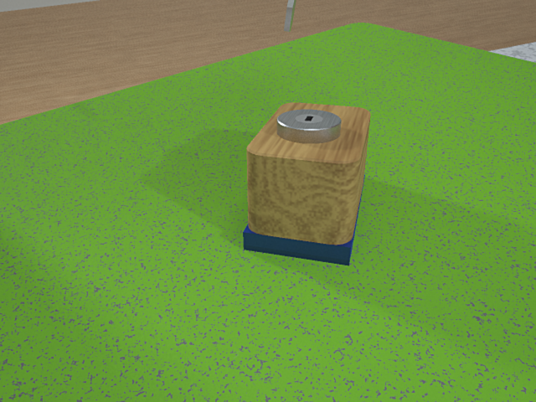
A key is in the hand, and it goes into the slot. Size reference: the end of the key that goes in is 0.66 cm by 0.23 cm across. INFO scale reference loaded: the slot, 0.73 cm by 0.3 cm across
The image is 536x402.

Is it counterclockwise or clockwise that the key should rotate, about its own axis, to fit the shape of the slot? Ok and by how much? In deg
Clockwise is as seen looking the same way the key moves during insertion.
Hard to tell from this view: probably between 19° clockwise and 11° counterclockwise. A closer look or another angle would help.
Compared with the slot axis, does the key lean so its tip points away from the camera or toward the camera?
Toward
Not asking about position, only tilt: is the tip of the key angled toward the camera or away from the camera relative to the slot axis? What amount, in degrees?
Toward, 9°
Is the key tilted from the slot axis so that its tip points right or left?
Left
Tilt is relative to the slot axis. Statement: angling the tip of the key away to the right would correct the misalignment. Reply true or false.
true
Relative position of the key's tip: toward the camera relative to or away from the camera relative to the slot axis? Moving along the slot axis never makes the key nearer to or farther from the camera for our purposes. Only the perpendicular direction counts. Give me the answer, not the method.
Toward
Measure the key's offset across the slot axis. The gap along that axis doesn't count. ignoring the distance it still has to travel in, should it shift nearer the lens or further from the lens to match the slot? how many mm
further from the lens, 7 mm
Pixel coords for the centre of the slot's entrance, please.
[309, 118]
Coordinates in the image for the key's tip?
[286, 31]
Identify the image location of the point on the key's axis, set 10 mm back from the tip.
[291, 5]
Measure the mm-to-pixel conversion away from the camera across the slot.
0.7
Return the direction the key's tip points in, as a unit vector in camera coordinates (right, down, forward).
[-0.15, 0.93, 0.33]
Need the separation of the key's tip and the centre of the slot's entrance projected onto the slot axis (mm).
39 mm
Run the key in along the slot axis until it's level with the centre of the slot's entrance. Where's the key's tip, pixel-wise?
[285, 122]
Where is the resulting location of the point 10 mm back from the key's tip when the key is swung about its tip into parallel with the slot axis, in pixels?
[287, 5]
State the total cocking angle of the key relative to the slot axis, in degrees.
12°
